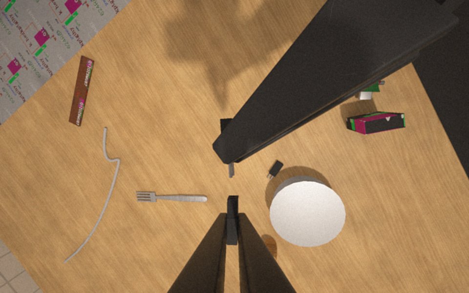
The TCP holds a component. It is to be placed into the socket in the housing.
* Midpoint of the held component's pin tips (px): [231, 176]
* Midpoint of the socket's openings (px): [233, 197]
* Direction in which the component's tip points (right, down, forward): [0.06, 0.99, 0.09]
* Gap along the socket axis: 11.7 mm
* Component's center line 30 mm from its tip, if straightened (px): [232, 123]
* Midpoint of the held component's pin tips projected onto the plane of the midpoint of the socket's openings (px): [231, 197]

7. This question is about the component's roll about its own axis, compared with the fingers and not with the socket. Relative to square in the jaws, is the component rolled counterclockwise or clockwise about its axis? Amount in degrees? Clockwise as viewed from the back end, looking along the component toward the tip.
Hard to tell from this view: somewhere between 5° clockwise and 32° counterclockwise. A closer look or another angle would help.

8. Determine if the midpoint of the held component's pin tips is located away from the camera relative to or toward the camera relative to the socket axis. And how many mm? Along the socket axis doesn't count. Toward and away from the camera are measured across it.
Can't tell exactly from this view: probably between 9.0 mm toward and 2.0 mm away. A closer look or another angle would help.

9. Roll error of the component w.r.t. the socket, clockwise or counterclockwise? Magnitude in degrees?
Unclear from this view: probably between 25° clockwise and 13° counterclockwise. I'd look again from closer, or from another side.

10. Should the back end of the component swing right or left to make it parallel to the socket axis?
Right

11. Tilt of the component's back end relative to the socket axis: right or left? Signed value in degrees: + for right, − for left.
-4

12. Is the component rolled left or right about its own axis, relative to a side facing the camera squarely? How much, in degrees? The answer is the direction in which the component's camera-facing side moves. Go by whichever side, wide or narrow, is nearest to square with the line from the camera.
Unclear from this view: somewhere between 39° left and 1° left. I'd look again from closer, or from another side.
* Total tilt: 8°
